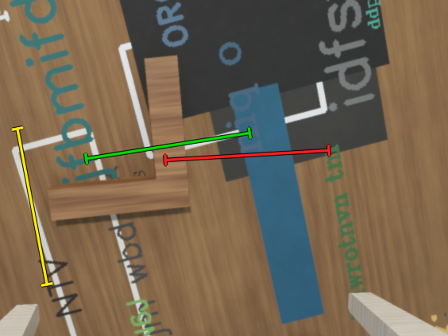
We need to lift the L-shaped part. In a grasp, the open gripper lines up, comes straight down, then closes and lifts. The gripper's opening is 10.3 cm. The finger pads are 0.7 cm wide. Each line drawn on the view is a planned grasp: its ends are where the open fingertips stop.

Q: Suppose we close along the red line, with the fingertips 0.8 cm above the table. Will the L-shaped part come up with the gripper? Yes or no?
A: No
